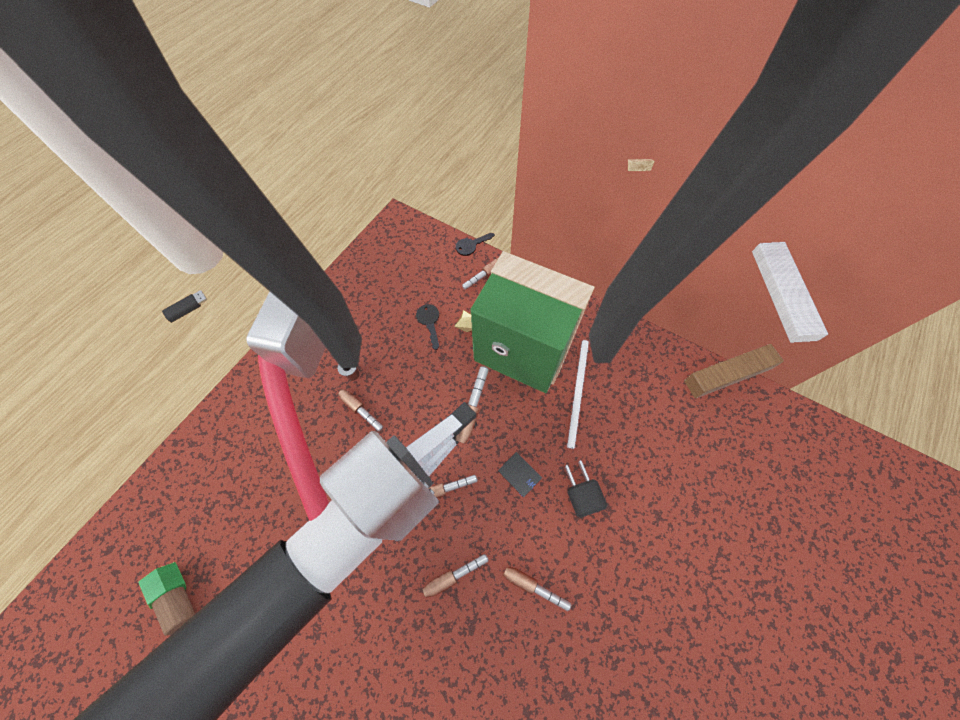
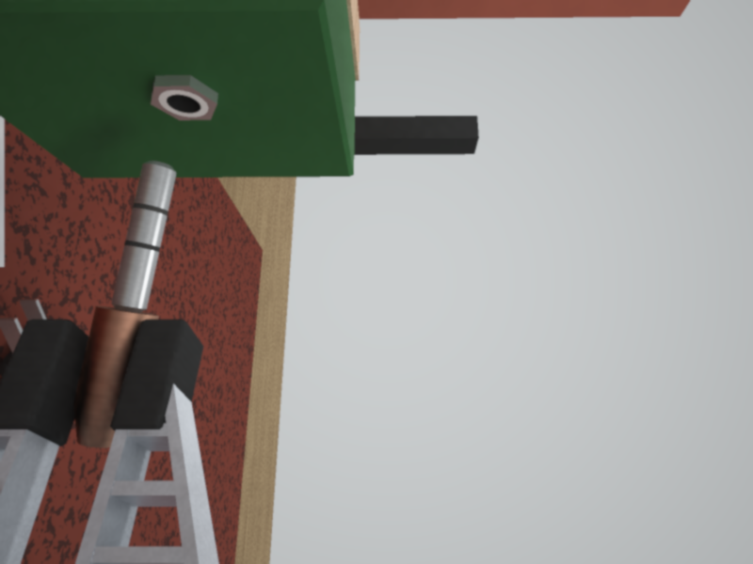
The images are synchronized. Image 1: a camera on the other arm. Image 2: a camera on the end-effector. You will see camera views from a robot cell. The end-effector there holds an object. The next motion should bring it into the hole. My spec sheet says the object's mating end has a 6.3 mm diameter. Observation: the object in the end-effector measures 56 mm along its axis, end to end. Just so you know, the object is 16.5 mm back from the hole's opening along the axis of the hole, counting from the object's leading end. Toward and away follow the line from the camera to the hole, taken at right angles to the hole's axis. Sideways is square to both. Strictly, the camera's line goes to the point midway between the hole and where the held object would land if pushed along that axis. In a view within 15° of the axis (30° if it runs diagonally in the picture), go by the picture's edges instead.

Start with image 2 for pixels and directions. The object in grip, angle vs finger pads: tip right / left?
Right
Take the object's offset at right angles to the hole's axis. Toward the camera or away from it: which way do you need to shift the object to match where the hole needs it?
Away
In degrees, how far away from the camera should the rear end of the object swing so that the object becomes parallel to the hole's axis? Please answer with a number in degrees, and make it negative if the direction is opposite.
-12
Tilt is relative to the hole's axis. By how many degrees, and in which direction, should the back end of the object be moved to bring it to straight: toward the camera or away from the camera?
12°, toward the camera
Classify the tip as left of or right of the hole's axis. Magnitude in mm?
3.1 mm left
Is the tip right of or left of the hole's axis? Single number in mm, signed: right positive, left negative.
-3.1
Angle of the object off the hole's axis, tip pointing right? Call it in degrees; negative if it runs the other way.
5
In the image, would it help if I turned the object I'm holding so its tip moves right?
No
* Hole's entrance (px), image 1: (499, 350)
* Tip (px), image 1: (484, 367)
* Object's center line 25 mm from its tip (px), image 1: (474, 400)
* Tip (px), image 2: (160, 164)
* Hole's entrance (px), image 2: (183, 104)
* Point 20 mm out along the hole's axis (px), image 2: (174, 188)
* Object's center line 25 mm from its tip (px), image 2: (133, 285)
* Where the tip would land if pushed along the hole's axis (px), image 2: (169, 93)
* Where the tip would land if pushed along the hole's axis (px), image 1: (494, 349)
